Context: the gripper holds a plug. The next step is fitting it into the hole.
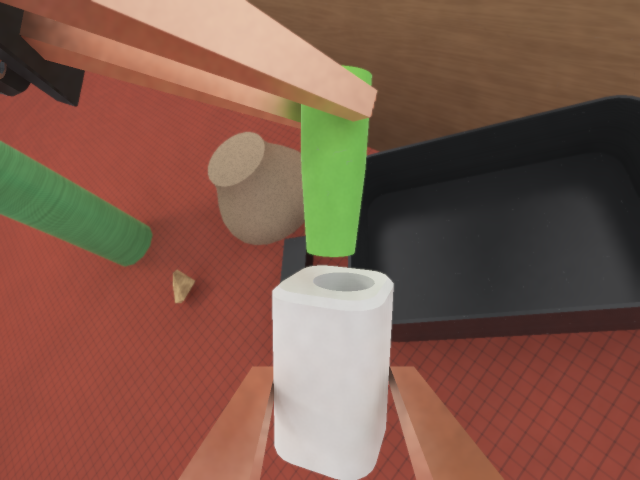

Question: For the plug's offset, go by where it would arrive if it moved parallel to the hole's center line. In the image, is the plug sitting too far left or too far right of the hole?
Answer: Left
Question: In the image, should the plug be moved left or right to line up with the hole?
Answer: Right
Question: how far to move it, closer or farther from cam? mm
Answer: farther, 1.7 mm
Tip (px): (330,251)
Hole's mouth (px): (343,281)
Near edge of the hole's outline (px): (344,291)
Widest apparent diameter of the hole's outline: 62 px
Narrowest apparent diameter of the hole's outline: 19 px
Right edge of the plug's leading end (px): (354,252)
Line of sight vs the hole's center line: 72°
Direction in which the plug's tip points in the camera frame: [-0.02, 0.98, 0.18]
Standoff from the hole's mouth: 8.2 mm
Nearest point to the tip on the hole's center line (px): (344,250)
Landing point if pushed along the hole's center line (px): (330,282)
